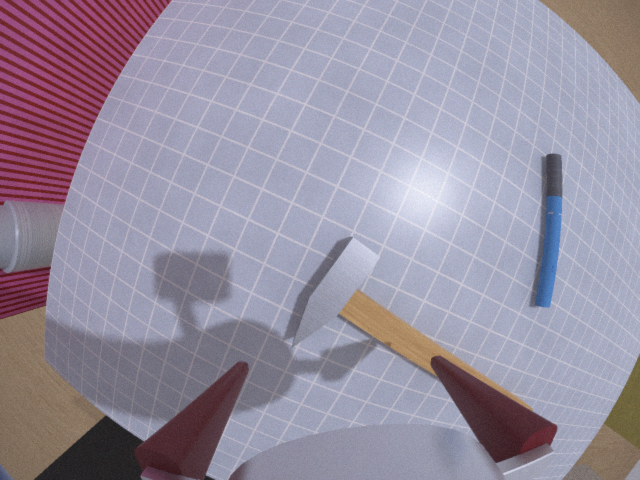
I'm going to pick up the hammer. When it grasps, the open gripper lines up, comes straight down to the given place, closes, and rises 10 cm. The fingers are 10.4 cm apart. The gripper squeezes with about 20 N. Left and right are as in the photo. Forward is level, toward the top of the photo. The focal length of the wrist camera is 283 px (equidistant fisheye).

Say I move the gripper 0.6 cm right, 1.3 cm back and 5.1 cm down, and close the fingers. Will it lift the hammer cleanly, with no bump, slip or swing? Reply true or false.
false
